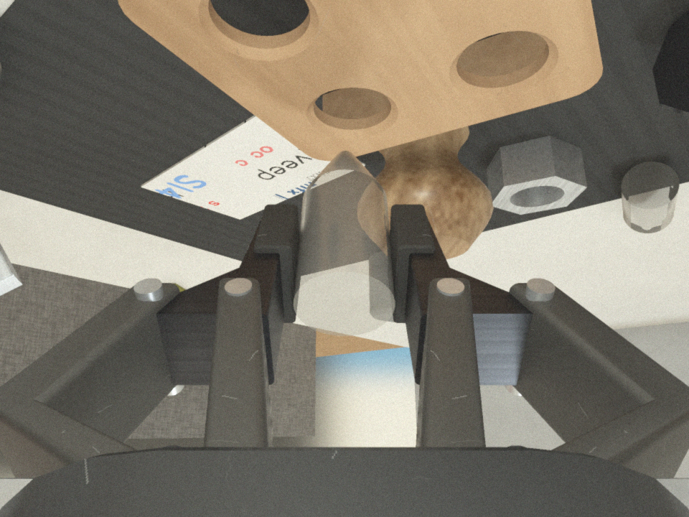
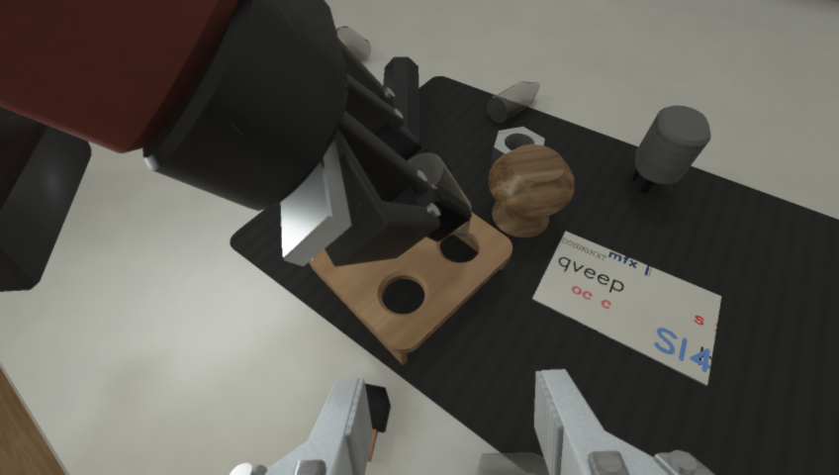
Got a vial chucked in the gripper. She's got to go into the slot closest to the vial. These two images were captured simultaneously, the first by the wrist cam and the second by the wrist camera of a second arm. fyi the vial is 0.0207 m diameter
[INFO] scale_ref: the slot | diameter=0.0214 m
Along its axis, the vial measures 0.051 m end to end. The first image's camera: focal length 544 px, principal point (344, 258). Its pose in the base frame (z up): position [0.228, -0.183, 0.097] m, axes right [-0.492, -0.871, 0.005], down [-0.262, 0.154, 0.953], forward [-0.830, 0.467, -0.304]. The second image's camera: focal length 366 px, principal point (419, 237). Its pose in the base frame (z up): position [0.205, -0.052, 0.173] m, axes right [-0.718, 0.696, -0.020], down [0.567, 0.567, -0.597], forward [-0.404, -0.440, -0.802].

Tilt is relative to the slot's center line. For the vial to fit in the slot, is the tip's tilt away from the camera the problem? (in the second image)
Yes
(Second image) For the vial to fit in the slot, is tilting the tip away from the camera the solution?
No
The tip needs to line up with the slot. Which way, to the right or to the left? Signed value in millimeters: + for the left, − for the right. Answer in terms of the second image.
+1
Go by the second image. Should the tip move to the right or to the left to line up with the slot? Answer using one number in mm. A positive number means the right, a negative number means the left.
-1
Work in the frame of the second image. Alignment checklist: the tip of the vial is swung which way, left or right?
right
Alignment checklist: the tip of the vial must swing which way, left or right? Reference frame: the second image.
left
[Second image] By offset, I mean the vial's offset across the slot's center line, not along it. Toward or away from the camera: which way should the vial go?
Away from the camera
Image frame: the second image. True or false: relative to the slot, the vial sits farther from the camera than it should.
False
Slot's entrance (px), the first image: (352, 115)
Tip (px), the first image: (345, 158)
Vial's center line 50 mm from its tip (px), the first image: (344, 303)
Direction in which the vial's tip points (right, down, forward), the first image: [0.01, -0.72, 0.70]
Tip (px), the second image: (464, 231)
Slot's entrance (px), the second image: (459, 243)
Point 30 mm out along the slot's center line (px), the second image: (464, 206)
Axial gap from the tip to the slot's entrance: 13 mm
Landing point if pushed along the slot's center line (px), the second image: (462, 246)
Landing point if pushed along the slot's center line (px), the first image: (345, 116)
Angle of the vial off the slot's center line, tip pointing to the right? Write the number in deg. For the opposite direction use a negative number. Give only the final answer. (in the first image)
0
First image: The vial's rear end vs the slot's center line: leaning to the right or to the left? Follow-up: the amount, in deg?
0 degrees
